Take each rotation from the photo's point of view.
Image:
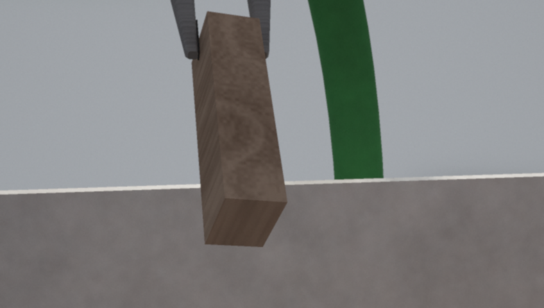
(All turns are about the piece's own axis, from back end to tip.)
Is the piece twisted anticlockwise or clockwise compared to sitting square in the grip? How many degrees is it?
clockwise, 9 degrees
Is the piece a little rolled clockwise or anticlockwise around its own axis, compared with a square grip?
clockwise
